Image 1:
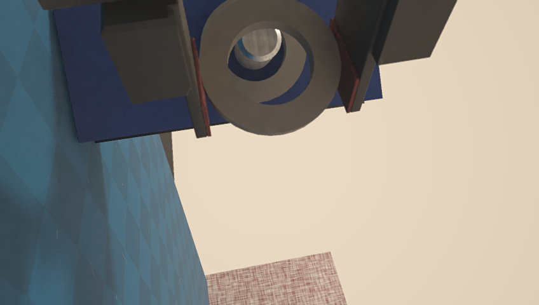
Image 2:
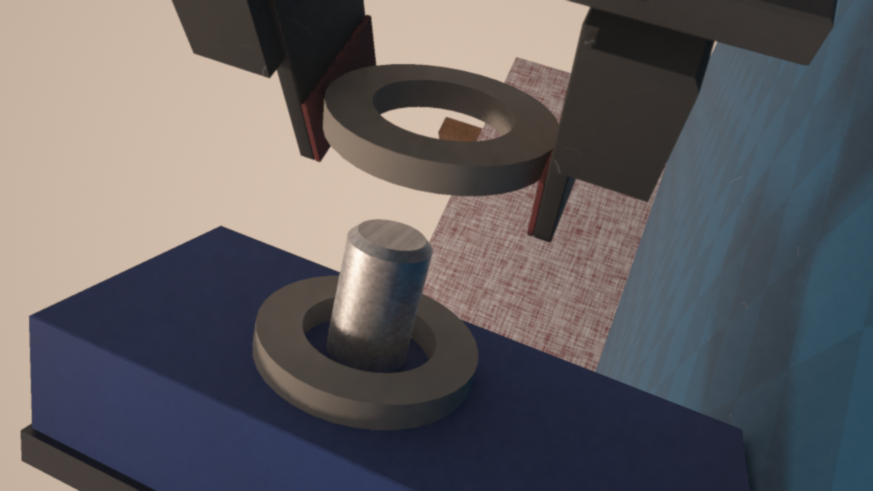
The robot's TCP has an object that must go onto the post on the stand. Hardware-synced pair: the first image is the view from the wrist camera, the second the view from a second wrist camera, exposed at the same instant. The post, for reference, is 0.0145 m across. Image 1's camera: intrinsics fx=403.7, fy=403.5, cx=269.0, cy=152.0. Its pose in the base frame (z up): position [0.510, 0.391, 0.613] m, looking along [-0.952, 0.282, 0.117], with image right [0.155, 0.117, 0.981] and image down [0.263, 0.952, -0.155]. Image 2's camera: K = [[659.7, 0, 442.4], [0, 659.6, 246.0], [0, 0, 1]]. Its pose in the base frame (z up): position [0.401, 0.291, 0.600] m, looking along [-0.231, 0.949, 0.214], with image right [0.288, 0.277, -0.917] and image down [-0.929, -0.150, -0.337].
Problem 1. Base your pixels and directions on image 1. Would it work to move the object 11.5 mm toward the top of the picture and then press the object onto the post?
No. Tilt the object's back end 11.1° toward the bottom of the picture, pivoting on its leading end. Then make that move, and guide it straight on.

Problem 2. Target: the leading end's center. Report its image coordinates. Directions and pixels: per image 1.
(269, 68)

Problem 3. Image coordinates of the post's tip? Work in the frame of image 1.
(259, 38)

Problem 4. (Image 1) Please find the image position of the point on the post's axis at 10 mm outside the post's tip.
(263, 31)

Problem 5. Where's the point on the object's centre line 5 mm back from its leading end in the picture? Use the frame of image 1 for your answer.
(271, 62)

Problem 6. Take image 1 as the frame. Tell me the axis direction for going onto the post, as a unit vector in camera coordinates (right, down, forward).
[-0.13, -0.08, 0.99]

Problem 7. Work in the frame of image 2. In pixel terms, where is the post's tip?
(392, 234)

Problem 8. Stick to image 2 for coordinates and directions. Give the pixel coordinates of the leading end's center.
(439, 136)

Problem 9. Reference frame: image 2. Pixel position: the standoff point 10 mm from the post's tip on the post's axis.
(404, 178)

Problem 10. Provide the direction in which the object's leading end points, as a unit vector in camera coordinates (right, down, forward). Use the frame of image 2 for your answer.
[-0.15, 0.81, 0.57]

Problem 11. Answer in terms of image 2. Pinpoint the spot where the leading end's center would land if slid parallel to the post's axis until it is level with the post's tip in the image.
(420, 215)

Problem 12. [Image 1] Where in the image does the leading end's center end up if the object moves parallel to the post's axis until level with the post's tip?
(263, 74)
